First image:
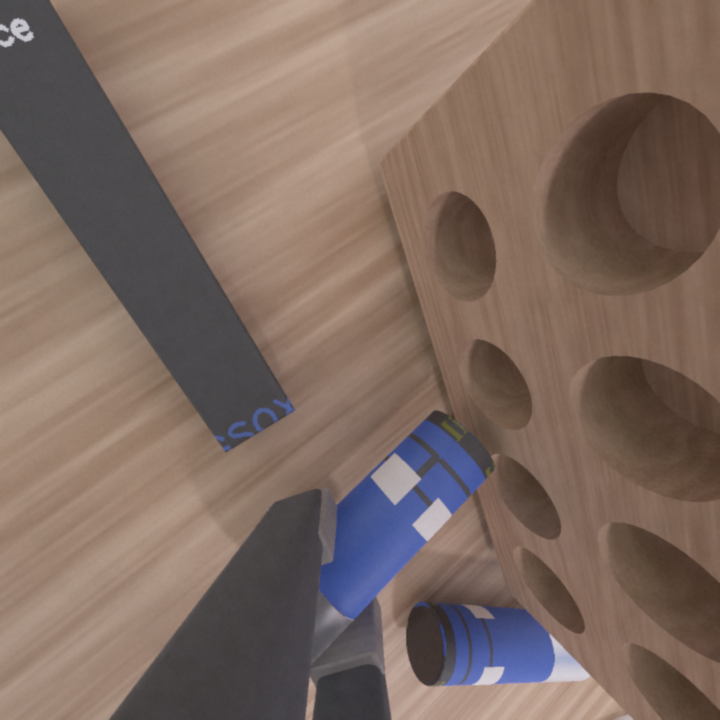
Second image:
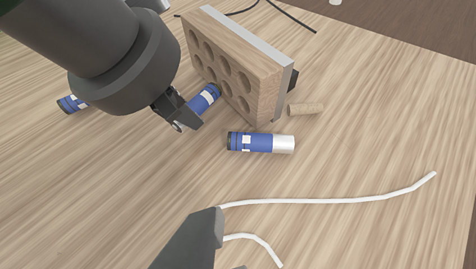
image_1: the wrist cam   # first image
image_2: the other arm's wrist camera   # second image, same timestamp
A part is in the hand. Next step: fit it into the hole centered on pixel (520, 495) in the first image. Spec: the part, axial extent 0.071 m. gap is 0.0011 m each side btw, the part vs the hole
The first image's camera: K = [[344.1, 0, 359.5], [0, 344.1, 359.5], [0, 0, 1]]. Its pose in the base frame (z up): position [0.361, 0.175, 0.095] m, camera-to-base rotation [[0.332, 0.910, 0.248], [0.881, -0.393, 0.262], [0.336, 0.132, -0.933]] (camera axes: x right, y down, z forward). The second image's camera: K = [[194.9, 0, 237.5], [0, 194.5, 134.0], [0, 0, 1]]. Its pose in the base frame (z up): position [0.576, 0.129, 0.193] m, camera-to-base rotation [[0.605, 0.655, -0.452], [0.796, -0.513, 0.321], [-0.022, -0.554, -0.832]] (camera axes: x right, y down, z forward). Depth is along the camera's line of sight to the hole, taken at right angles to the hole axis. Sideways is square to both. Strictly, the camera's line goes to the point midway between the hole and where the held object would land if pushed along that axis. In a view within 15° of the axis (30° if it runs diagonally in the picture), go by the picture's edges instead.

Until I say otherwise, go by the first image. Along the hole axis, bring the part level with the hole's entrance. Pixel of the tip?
(482, 428)
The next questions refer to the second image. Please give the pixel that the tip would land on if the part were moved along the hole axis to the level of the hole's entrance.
(219, 87)
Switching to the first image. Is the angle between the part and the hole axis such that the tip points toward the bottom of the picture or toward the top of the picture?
Up
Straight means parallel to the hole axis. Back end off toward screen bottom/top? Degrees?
Toward screen bottom, 14°
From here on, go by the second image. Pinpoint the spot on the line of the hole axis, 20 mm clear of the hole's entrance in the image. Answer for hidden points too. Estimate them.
(212, 96)
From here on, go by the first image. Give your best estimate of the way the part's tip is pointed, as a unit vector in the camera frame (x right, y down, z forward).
[0.74, -0.65, 0.18]
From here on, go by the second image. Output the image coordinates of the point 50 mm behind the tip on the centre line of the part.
(187, 114)
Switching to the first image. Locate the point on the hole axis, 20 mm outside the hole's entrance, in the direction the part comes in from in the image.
(458, 536)
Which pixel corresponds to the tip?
(463, 438)
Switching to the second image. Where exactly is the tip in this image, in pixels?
(215, 89)
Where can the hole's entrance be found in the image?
(226, 89)
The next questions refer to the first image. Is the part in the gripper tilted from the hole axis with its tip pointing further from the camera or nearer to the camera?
Nearer
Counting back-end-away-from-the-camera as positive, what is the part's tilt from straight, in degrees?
12 degrees
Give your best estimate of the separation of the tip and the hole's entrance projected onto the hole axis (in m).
0.0064 m
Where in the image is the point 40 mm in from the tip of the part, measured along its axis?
(351, 552)
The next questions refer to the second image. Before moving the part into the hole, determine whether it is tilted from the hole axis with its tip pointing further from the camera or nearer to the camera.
Further
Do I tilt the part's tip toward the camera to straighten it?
Yes.
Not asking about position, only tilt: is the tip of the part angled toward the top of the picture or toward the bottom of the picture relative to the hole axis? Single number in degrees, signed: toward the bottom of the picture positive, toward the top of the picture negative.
-13
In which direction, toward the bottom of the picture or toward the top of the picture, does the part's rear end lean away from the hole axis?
Down
